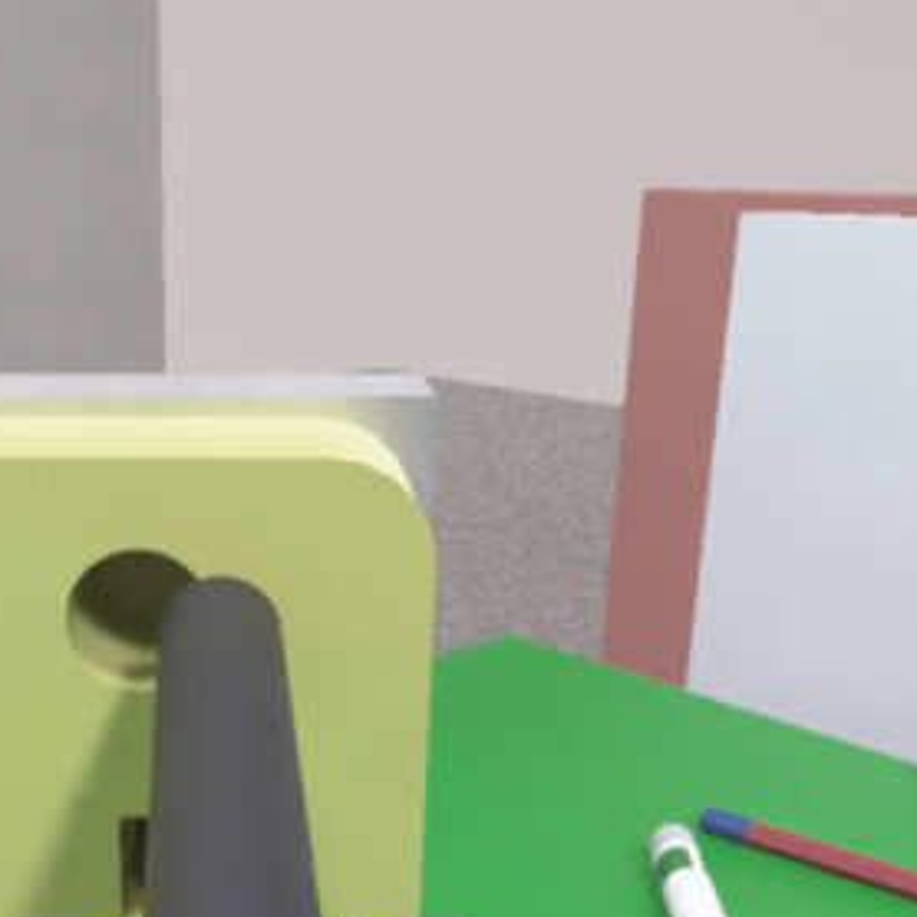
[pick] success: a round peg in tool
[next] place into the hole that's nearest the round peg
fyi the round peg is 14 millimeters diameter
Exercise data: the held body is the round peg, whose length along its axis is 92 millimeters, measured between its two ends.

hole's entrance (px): (139, 621)
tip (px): (219, 633)
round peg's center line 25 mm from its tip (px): (224, 736)
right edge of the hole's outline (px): (212, 630)
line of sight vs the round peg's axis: 24°
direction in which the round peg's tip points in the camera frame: [-0.03, -0.43, 0.90]
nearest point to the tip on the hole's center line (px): (136, 634)
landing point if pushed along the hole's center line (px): (220, 620)
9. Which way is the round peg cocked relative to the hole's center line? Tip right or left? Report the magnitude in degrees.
2° left
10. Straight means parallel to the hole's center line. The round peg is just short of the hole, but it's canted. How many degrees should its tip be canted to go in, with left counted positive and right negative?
-2°
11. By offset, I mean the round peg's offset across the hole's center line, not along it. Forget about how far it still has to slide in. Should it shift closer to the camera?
No
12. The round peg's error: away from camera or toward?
Toward the camera.
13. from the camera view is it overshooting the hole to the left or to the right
to the right
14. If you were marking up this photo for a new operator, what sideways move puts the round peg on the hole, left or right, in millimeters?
Left, 9.4 mm
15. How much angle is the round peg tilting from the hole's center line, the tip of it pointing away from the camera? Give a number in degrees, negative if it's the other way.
-5
